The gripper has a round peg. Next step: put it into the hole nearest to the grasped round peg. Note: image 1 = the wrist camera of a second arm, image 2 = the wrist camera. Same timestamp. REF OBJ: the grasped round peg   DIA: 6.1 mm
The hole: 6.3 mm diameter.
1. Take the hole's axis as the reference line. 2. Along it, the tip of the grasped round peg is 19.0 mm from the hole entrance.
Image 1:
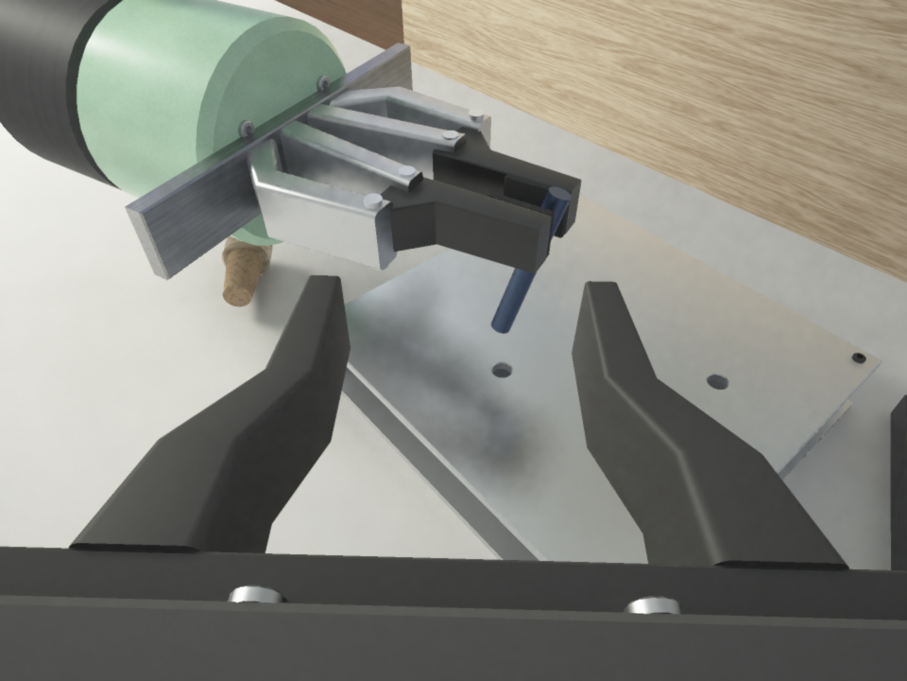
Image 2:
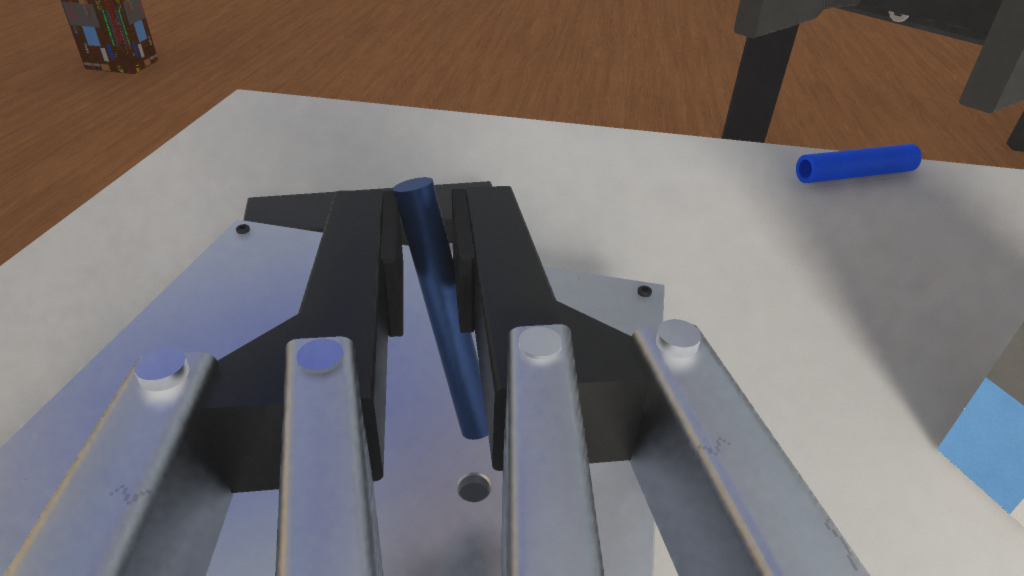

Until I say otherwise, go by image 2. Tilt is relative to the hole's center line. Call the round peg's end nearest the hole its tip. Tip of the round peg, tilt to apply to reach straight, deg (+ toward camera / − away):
-12°

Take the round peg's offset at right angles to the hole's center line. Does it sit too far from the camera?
No.

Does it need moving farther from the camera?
Yes.

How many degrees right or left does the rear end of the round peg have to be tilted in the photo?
12° right.

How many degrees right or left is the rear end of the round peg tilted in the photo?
12° left.

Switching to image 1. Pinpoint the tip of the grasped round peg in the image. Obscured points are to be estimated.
[500, 326]

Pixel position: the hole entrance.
[501, 369]

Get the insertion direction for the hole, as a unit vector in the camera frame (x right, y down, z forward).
[0.01, 0.70, 0.71]

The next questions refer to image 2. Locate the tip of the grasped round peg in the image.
[477, 428]

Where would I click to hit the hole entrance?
[474, 487]

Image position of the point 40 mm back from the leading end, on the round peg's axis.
[422, 221]

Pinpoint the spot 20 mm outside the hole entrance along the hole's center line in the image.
[474, 419]

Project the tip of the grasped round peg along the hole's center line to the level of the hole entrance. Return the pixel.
[477, 492]

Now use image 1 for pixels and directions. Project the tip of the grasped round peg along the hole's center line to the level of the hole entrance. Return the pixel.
[497, 369]
